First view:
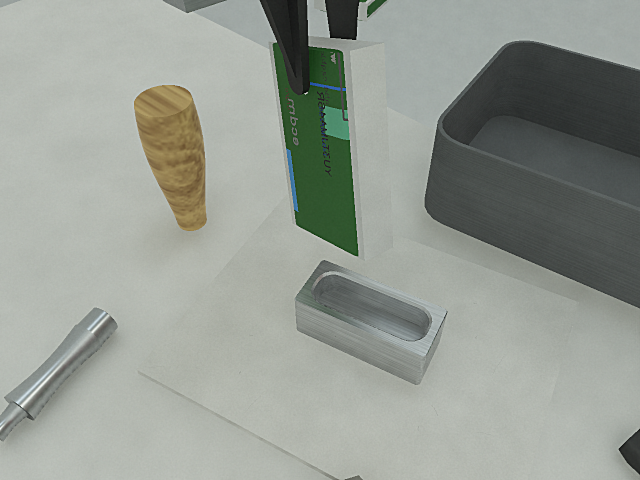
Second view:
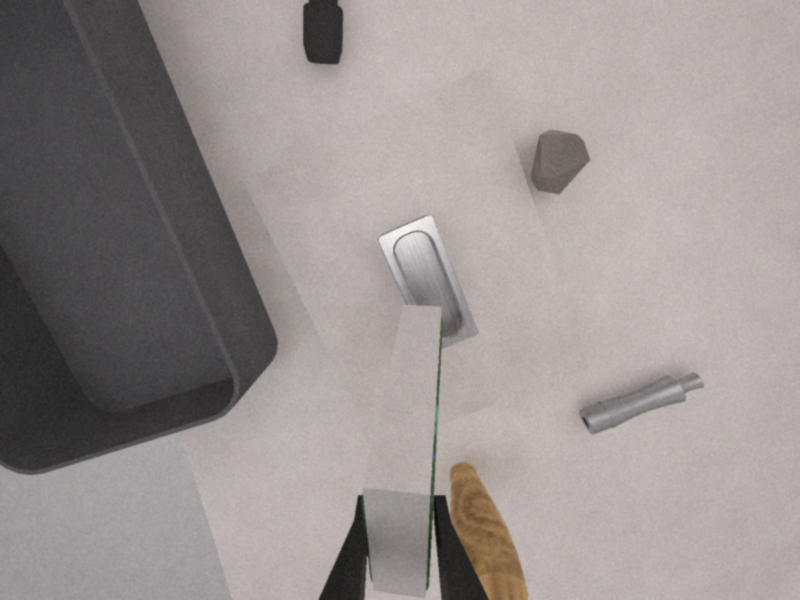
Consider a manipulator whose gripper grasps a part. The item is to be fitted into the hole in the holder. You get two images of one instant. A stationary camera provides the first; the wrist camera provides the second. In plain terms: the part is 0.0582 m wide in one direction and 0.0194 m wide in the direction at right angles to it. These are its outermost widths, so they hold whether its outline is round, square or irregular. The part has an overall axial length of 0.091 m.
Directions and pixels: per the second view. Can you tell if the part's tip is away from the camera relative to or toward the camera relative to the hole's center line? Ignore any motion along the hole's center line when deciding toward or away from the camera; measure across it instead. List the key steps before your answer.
The second view: tip at (421, 356), hole at (429, 287)
The first view: tip at (339, 234), hole at (370, 304)
Let g be the gap along the axis, d the offset away from the second view's camera, and s the offset to the right in the second view
s ≈ -14.0 mm
In the second view it looks 28.6 mm out along the axis: 0.2 g + 0.97 d + 0.17 s = 28.6
In the first view it looks 32.7 mm out along the axis: 0.6 g + 0.37 d - 0.71 s = 32.7
Solving: g = 20.9 mm, d = 27.6 mm
=> away
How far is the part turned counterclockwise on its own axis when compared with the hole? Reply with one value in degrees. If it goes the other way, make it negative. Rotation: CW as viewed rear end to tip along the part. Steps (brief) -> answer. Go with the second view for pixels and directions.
Across its tip, its midline runs from (403, 354) to (439, 357)
Matched to the hole, that would run from (405, 360) to (438, 351)
So it's rolled about 23° clockwise
=> -23
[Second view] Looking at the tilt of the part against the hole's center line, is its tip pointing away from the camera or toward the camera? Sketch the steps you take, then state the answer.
Tip at (421, 356)
50 mm back along its center line: (411, 438)
If it were straight, that would be at (430, 404)
The difference has a component of 31.9 px away from the camera
At about 2.43 px/mm, that's 31.9 / 2.43 = 13.1 mm
Its rear end leans asin(13.1 / 50) = 15° that way, so its tip points toward the camera
=> toward
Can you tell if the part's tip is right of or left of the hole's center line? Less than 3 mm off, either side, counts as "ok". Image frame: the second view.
left
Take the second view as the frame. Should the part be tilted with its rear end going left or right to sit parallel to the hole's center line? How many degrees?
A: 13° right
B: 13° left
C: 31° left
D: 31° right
A
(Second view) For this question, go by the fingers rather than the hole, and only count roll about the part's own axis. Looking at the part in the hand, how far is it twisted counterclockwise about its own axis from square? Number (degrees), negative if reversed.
+1
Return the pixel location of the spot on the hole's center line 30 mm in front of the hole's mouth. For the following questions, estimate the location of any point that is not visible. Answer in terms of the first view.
(373, 264)
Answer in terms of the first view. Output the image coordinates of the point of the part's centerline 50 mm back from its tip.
(330, 136)
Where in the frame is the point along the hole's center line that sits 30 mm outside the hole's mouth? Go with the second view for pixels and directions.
(435, 299)
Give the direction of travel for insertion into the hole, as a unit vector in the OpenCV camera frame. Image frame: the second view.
[0.00, -0.23, 0.97]
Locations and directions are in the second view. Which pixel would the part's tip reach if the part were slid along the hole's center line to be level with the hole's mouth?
(418, 342)
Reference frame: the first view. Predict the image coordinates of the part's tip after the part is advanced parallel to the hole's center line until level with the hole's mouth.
(338, 262)
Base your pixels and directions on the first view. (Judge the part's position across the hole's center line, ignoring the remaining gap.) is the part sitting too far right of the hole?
no
